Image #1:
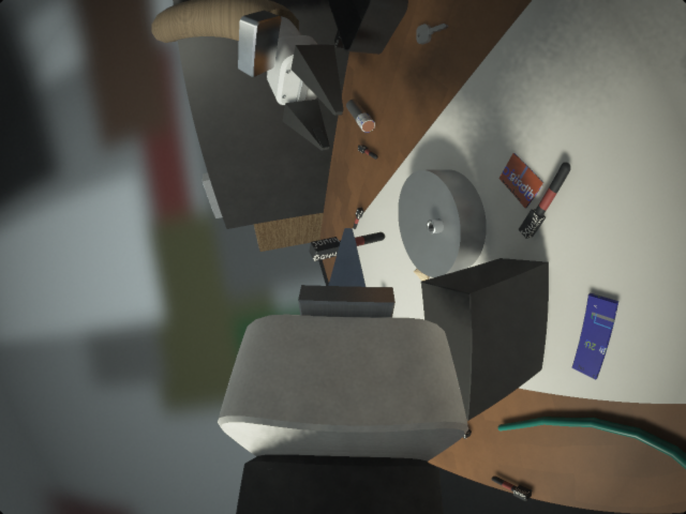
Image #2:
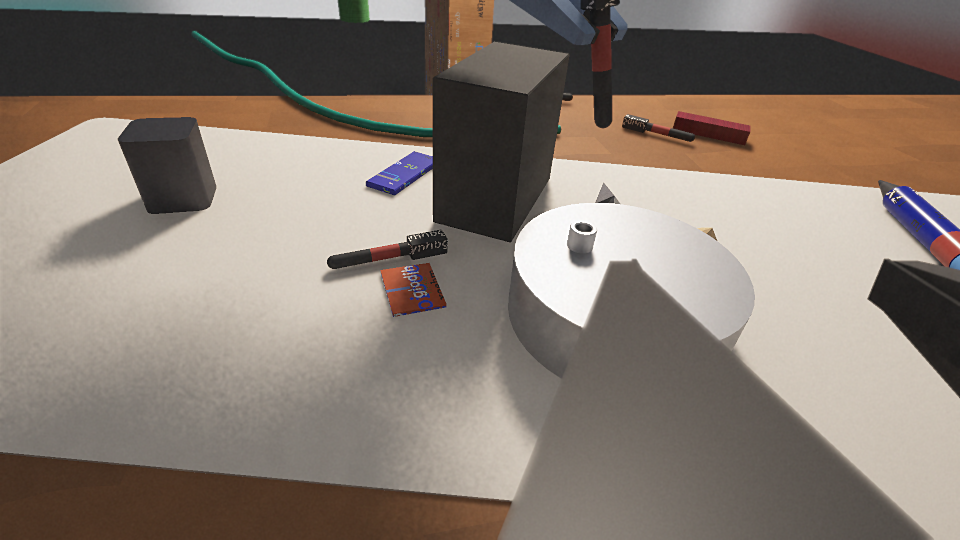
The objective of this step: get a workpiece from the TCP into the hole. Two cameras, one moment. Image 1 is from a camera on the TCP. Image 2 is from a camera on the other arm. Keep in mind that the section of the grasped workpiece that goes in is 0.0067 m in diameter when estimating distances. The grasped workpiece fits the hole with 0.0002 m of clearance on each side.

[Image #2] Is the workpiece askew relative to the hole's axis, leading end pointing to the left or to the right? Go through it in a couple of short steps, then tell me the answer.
Leading end at [603, 127]
30 mm back along its center line: [600, 40]
If it were straight, that would be at [622, 41]
The difference has a component of 21.5 px to the left
At about 3.0 px/mm, that's 21.5 / 3.0 = 7.2 mm
Its back end leans asin(7.2 / 30) = 14° that way, so its leading end points to the right
Answer: right
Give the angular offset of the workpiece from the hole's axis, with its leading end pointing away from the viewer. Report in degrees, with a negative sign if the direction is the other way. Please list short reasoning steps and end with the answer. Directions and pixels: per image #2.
If it were straight, the workpiece would be seen about 70° from end-on
It's seen about 73° from end-on
Its back end leans 73 - 70 = 3° away from the viewer, so its leading end points toward the viewer
Answer: -3
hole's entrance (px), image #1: [430, 227]
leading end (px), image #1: [384, 235]
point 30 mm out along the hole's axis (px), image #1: [399, 232]
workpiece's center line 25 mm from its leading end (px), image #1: [356, 241]
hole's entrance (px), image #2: [583, 227]
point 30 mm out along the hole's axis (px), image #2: [598, 162]
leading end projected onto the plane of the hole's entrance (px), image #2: [582, 226]
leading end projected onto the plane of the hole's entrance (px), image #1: [431, 227]
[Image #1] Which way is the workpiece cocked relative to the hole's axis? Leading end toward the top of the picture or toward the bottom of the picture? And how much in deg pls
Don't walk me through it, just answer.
2° up
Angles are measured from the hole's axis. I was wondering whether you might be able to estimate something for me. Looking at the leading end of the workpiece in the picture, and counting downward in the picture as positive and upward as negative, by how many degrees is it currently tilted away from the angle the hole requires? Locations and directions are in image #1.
-2°
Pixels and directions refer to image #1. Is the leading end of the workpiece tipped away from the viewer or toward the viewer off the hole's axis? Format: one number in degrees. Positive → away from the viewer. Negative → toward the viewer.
14
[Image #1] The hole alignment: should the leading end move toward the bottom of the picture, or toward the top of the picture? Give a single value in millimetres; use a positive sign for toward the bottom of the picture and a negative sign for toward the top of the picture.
-0.5
